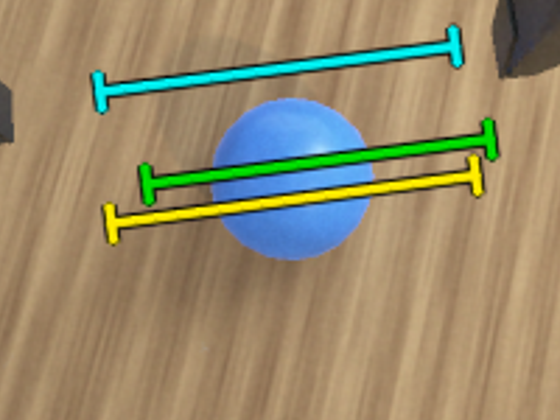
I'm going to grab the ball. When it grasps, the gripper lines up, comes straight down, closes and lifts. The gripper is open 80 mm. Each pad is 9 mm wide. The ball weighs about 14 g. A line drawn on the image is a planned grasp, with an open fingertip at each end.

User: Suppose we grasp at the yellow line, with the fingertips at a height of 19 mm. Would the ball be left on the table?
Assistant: No.
